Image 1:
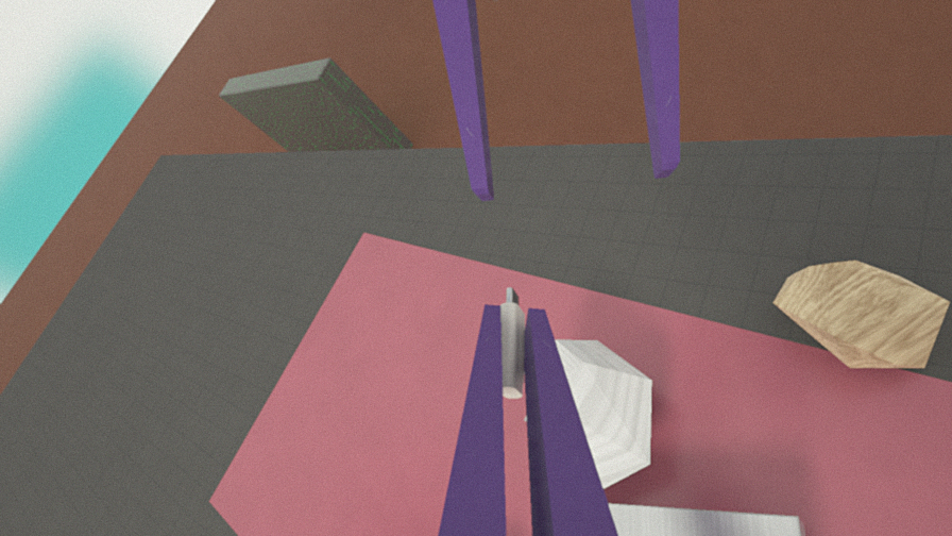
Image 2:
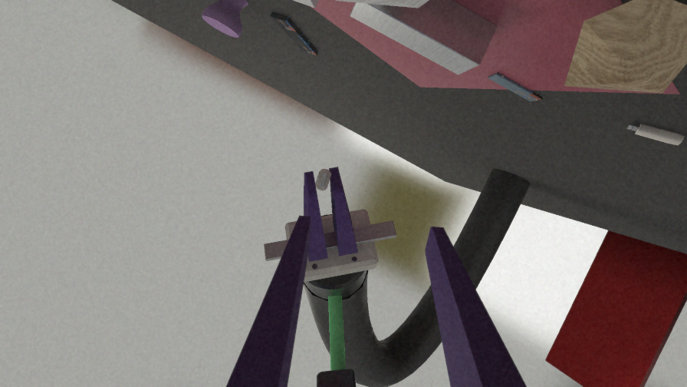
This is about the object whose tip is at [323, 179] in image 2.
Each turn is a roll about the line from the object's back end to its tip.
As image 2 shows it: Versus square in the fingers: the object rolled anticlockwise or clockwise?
clockwise
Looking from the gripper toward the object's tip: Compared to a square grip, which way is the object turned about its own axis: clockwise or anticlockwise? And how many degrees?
26° anticlockwise
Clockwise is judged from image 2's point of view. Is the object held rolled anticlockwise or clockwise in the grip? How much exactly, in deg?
26° clockwise
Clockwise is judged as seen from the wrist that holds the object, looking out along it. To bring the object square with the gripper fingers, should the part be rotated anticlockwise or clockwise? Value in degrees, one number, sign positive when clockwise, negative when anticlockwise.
26
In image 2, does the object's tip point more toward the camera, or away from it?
toward
